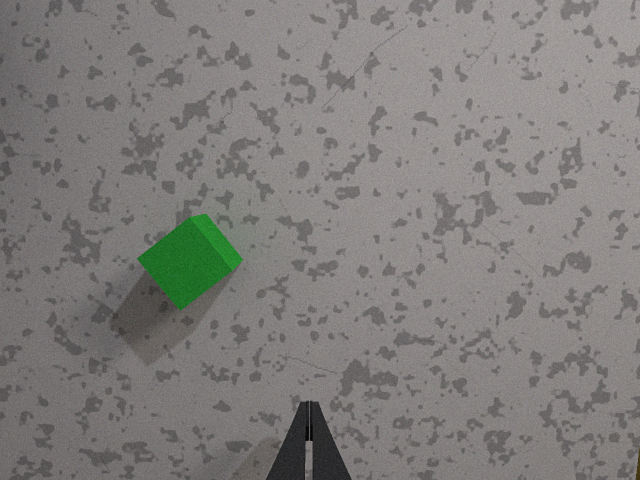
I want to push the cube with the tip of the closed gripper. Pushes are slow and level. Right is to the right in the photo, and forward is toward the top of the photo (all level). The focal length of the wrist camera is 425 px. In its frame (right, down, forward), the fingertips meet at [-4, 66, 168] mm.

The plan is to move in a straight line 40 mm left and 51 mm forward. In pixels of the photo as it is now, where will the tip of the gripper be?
[202, 280]

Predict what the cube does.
It slides along with almost no turn.

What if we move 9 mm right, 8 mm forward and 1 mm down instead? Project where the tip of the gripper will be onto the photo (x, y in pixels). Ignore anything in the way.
[332, 387]
